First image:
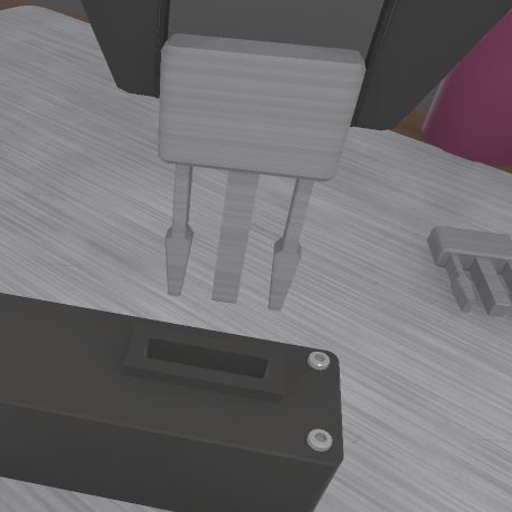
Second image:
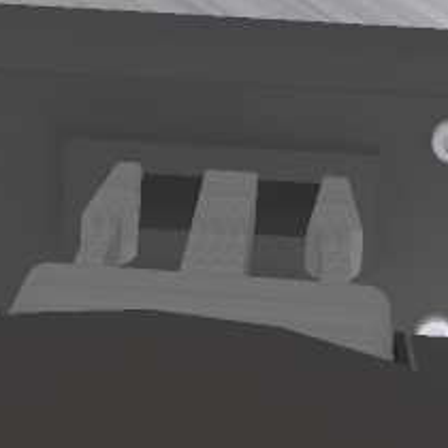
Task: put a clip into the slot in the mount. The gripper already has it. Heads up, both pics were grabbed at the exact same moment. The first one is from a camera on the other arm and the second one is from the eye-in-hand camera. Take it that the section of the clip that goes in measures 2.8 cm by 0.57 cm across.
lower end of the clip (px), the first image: (224, 295)
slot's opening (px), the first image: (206, 358)
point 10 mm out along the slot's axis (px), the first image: (212, 325)
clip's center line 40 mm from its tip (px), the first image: (255, 103)
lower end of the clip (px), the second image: (231, 194)
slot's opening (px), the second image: (219, 205)
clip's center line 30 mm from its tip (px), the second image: (206, 315)
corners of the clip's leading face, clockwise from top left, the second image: (116, 161), (349, 177), (345, 226), (114, 210)
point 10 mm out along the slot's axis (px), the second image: (216, 238)
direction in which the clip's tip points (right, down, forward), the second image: [0.04, -0.22, 0.97]
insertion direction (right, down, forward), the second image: [0.00, -0.22, 0.98]
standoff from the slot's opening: 13.5 mm
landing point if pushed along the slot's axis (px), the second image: (234, 152)
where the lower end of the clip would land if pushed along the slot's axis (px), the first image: (215, 340)
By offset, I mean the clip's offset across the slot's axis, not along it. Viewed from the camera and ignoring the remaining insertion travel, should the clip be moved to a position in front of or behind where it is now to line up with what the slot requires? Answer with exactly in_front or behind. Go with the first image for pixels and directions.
in_front
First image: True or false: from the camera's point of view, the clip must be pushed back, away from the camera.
False
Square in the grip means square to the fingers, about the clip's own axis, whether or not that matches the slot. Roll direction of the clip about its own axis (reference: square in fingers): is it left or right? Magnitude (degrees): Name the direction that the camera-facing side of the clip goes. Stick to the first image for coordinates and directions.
0°
